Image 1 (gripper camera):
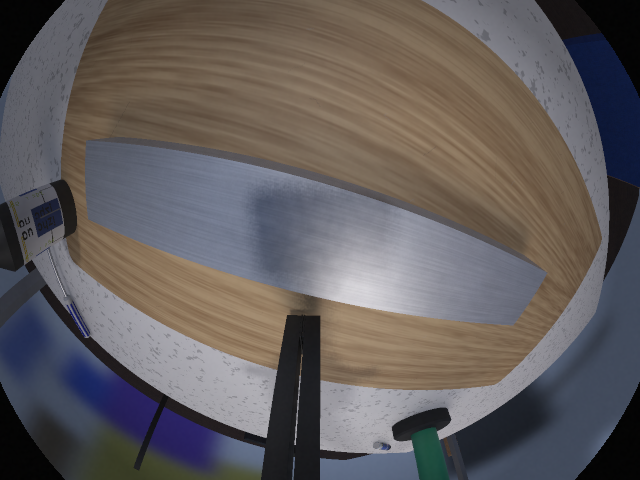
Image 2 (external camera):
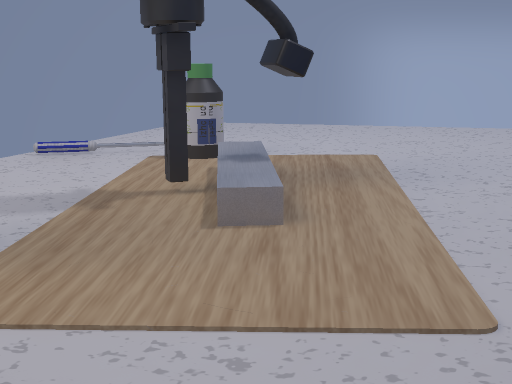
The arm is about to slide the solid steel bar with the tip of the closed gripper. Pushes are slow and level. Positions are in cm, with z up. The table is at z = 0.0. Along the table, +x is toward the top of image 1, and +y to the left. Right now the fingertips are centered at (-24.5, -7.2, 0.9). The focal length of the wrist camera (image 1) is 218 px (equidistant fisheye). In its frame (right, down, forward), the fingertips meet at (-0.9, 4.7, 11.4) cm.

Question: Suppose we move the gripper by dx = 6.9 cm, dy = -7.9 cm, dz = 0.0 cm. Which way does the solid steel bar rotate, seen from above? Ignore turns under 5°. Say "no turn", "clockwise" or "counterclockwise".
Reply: counterclockwise

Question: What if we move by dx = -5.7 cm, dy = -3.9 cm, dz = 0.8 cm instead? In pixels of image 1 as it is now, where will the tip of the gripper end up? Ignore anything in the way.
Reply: (363, 383)

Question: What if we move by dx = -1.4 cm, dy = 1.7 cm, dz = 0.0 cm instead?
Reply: (277, 338)
